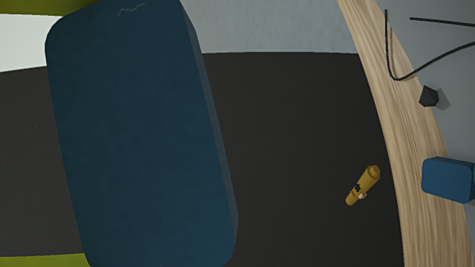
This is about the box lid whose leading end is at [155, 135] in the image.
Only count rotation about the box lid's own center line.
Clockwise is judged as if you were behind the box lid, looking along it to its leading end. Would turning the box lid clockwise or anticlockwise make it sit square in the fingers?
clockwise
